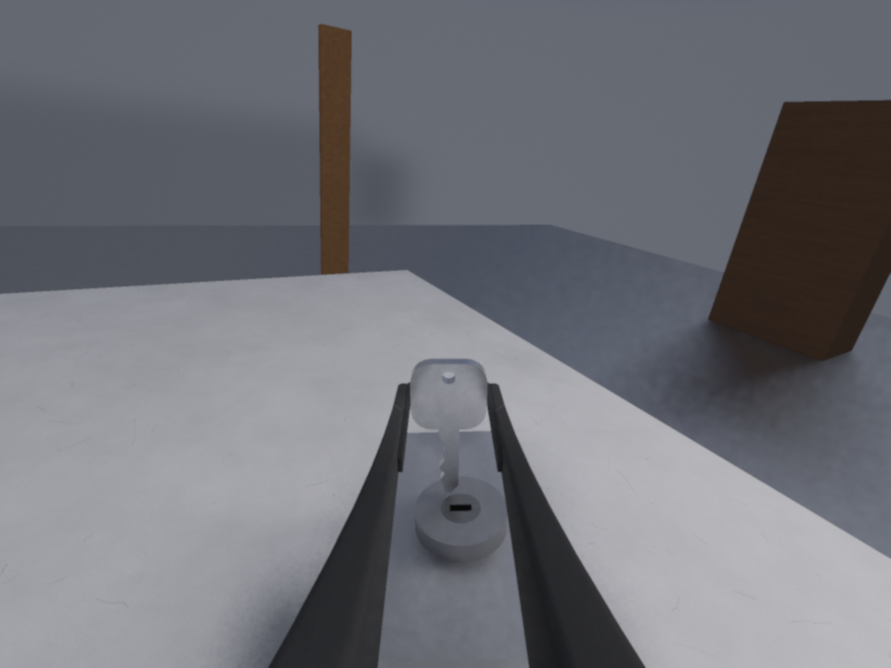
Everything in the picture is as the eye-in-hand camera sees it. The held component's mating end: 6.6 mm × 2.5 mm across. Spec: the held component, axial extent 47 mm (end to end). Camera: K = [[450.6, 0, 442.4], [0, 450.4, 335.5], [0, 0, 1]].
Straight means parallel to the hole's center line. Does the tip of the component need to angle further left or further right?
Further right
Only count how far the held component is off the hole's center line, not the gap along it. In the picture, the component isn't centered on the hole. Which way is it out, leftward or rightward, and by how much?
Leftward, 3.9 mm
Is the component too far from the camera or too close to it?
Too far from the camera, by 6.2 mm.
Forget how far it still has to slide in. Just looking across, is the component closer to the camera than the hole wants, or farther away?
farther away
